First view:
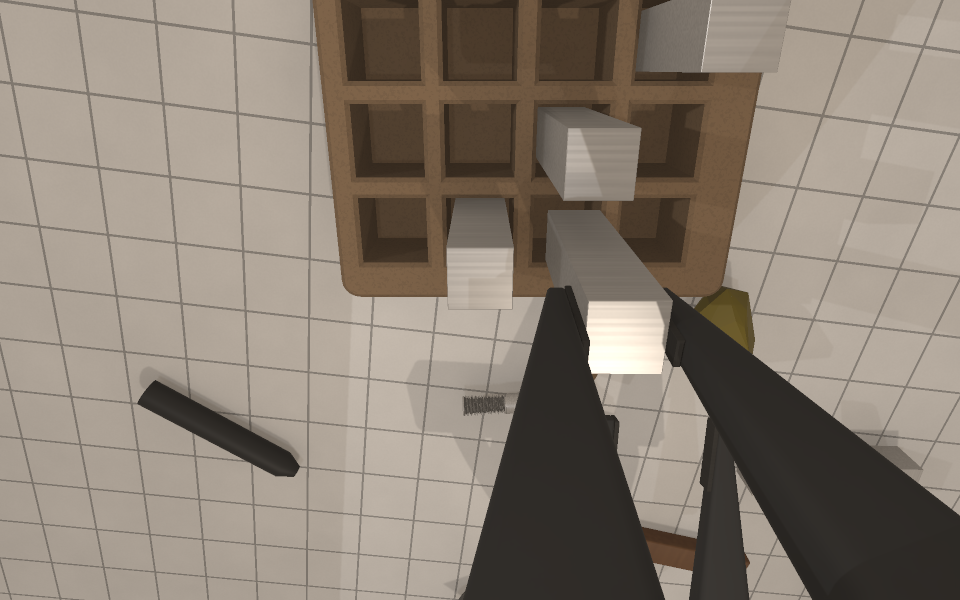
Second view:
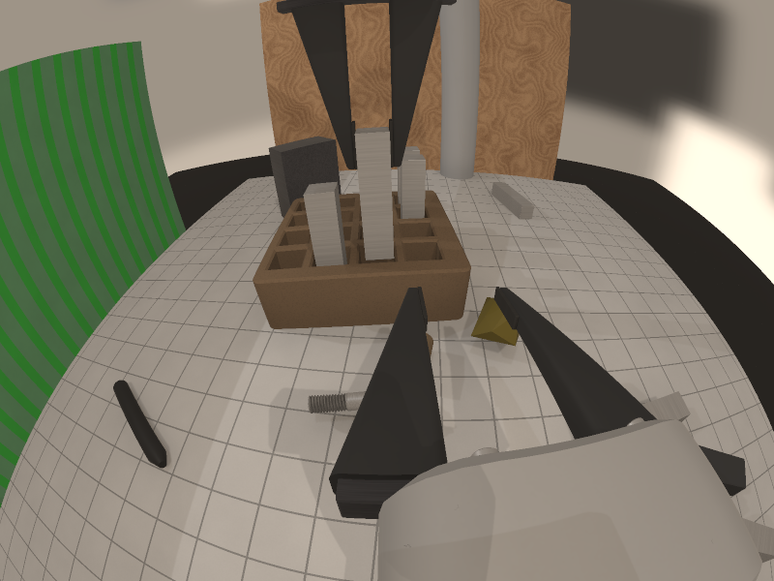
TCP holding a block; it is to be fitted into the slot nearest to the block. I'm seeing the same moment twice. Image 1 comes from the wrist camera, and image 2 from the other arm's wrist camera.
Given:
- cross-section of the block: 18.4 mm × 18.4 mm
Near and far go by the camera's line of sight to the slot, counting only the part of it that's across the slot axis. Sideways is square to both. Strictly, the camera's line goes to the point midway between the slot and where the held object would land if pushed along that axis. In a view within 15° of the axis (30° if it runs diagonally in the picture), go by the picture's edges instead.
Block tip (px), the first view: (572,235)
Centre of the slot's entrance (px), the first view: (566,231)
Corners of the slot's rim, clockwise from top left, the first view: (534,198), (603,198), (597,263), (532,263)
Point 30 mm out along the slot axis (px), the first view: (581,258)
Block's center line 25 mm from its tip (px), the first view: (583,257)
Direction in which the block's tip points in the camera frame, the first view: [0.01, -0.39, 0.92]
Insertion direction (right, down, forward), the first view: [0.00, -0.39, 0.92]
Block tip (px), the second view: (379,252)
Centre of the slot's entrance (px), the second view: (376,251)
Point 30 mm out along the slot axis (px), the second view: (374,211)
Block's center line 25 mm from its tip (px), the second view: (377,218)
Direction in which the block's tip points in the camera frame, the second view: [0.03, 0.76, 0.65]
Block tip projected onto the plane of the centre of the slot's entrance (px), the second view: (379,252)
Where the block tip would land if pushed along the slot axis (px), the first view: (572,235)
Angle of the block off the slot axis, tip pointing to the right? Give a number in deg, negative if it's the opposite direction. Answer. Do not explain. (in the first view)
0
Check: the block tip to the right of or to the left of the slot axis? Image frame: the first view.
Right
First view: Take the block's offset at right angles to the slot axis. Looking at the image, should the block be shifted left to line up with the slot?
Yes
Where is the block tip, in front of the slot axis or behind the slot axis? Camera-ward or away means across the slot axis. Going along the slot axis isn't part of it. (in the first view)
Behind
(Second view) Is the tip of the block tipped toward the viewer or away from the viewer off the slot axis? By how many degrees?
0 deg
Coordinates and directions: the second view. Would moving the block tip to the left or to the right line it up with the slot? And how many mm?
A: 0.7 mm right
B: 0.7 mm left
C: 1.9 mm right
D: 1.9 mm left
D
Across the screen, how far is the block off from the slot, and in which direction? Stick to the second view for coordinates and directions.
1.9 mm to the right
